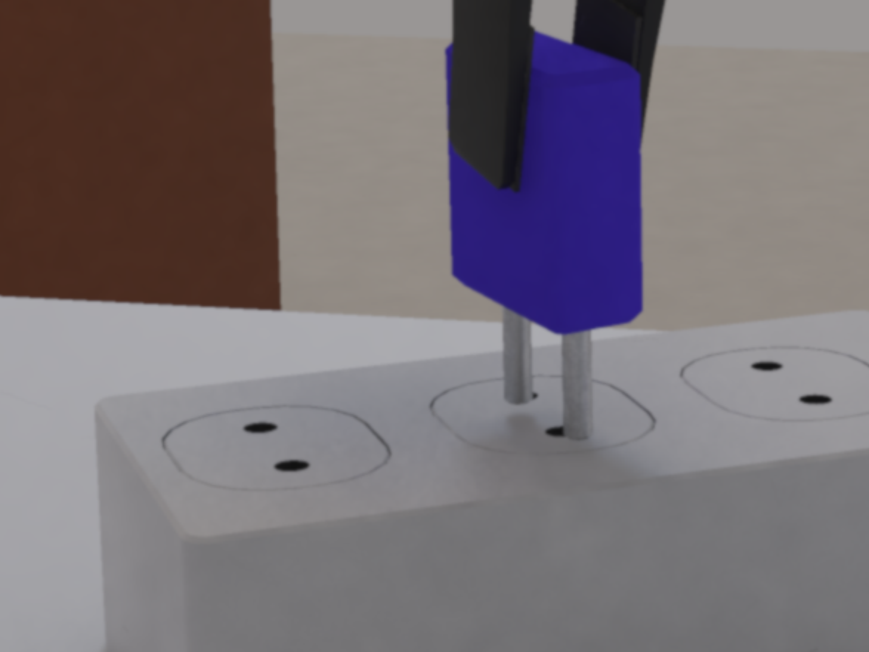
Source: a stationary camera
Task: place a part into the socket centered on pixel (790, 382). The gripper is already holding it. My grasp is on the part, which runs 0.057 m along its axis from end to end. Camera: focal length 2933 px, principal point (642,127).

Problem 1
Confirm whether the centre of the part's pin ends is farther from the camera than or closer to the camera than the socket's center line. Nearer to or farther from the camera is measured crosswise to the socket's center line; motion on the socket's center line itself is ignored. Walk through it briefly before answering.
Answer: Bottom at (548,418), socket at (790,382)
Gap along the axis ≈ 2.0 mm
Pushed straight in, it lands at (548,431)
Its miss has a component of 48.2 px closer to the camera
Scale that way ≈ 1.99 px/mm
Offset = 48.2 / 1.99 = 24.2 mm
So: Closer
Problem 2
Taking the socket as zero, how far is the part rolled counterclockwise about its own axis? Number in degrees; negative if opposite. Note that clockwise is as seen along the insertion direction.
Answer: 9
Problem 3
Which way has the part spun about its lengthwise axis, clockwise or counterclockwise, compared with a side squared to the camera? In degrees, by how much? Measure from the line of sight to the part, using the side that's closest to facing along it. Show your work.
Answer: Across its bottom, its midline runs from (535,420) to (560,416)
Square to the camera, that would run from (534,418) to (561,418)
So it's rolled about 28° counterclockwise
So: 28° counterclockwise
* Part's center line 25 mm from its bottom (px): (544,258)
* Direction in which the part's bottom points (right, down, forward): [0.01, 0.97, 0.23]
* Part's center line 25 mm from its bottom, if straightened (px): (545,257)
